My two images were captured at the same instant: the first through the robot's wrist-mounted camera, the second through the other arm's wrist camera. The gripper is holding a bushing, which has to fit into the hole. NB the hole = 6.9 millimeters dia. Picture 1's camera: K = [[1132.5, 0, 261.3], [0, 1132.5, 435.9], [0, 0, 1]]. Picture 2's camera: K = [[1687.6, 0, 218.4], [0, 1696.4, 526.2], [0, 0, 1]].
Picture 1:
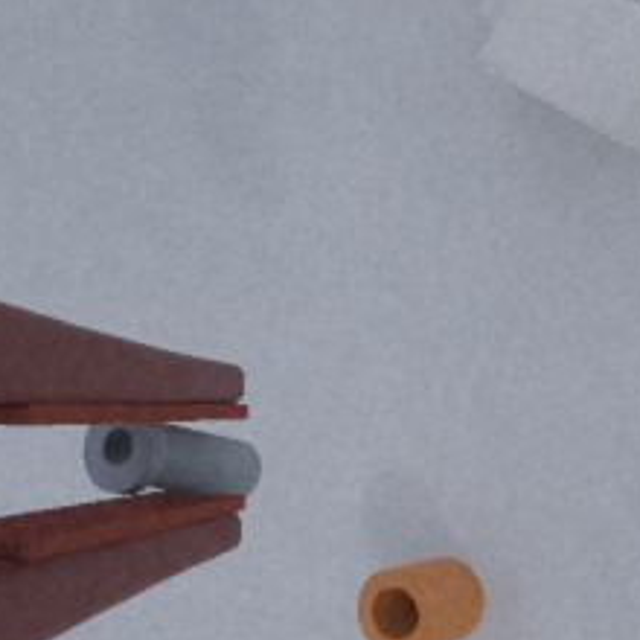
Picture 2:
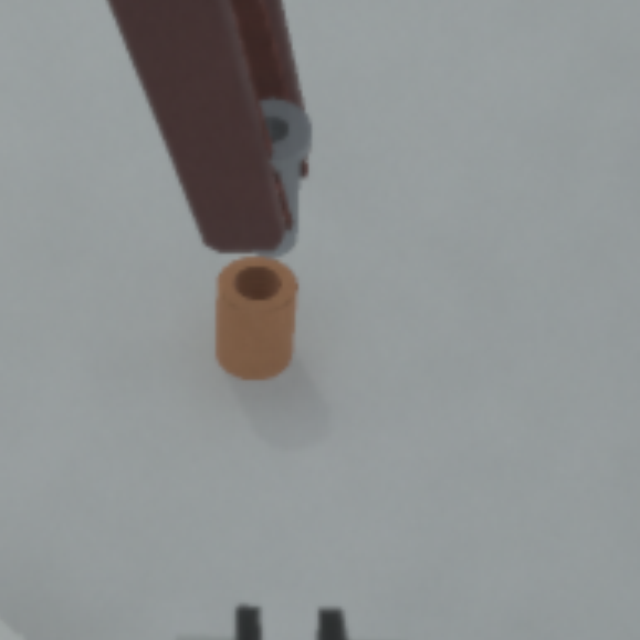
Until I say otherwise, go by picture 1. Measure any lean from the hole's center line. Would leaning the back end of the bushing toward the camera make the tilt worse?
Yes

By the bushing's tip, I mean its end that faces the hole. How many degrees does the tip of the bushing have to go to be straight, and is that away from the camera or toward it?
2°, toward the camera

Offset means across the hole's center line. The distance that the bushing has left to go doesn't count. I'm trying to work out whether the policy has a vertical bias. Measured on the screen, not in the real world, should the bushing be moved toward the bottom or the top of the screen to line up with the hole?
Bottom

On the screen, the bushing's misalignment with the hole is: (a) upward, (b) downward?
(a) upward

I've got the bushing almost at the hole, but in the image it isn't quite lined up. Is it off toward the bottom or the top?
top

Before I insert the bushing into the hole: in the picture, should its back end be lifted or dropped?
Dropped

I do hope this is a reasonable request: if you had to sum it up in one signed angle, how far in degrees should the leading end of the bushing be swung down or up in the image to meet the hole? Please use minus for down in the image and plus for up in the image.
+9°
